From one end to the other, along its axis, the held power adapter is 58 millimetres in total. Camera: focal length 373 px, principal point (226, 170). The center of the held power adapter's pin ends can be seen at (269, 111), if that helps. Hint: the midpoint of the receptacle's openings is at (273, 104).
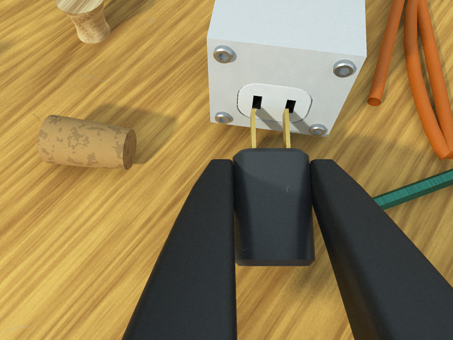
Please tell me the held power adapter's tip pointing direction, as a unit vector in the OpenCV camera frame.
[0.00, -0.96, 0.26]

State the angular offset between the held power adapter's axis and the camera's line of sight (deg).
66°

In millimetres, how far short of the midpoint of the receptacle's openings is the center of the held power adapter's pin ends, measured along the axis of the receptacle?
2 mm

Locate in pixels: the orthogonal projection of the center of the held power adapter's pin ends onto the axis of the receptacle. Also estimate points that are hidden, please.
(273, 108)

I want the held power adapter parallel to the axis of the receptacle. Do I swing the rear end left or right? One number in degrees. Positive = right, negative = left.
-8

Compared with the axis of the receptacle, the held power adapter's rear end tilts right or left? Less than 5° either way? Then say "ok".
right

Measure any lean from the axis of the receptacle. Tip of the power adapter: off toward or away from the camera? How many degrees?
Toward, 12°

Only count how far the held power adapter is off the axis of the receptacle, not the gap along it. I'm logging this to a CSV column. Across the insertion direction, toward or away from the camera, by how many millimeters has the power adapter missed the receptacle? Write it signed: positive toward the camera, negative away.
-2

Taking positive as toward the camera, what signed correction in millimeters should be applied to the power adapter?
+2 mm

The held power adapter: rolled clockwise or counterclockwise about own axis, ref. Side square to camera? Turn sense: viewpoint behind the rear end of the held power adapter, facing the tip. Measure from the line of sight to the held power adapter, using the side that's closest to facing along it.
clockwise
